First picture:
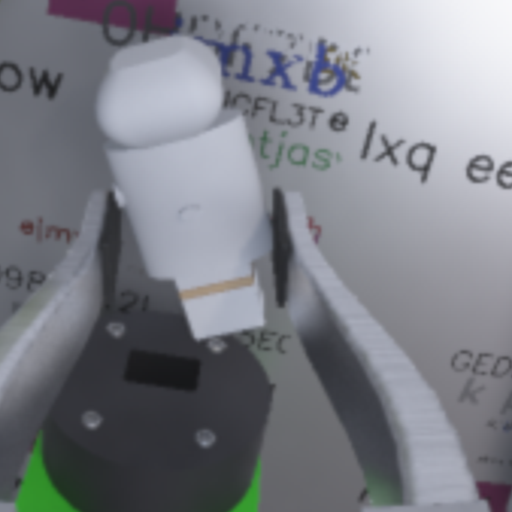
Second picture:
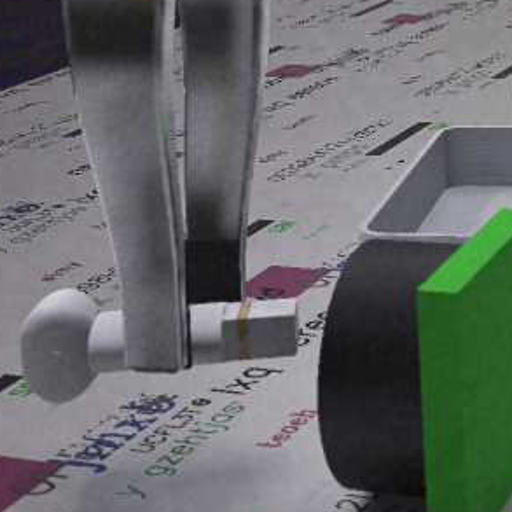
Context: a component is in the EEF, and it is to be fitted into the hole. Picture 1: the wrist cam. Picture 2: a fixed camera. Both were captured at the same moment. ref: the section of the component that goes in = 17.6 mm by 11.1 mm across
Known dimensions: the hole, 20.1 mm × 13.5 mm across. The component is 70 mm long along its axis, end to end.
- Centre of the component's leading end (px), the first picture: (229, 319)
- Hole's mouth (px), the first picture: (162, 370)
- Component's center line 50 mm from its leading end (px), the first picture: (174, 138)
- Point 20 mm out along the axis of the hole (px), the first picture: (169, 312)
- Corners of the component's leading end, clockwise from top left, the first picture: (197, 314), (261, 300), (264, 325), (196, 339)
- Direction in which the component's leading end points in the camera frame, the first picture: [0.26, 0.88, 0.39]
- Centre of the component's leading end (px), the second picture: (297, 326)
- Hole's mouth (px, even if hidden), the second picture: (369, 381)
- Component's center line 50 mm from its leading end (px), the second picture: (106, 341)
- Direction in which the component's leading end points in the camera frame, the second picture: [1.00, -0.07, 0.07]
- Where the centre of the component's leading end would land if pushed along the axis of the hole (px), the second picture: (389, 333)
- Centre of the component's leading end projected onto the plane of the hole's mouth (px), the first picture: (216, 396)
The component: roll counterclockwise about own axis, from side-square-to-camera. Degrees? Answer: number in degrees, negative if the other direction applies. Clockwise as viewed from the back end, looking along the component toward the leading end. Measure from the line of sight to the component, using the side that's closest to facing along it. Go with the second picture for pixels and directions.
-15
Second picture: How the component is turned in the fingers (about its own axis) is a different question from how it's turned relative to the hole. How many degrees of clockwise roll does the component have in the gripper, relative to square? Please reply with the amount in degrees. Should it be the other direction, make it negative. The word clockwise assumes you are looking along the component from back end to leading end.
0
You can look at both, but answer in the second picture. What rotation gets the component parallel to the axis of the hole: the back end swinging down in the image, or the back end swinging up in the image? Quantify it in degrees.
Up, 9 degrees
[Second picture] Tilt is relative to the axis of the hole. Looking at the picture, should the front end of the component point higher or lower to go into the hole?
lower
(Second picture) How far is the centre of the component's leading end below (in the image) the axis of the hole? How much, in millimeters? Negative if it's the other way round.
-12.5
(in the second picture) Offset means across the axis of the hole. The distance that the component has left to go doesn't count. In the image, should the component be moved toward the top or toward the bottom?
Bottom
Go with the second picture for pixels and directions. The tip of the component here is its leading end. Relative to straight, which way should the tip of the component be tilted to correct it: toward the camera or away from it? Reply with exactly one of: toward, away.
toward
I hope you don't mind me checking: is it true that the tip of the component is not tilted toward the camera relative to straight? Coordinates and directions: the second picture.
Yes
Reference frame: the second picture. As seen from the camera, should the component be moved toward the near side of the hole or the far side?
near
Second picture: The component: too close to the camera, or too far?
Too far
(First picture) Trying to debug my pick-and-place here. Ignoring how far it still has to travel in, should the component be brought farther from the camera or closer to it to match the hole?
Farther
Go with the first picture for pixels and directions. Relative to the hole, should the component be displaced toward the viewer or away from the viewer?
Away from the viewer
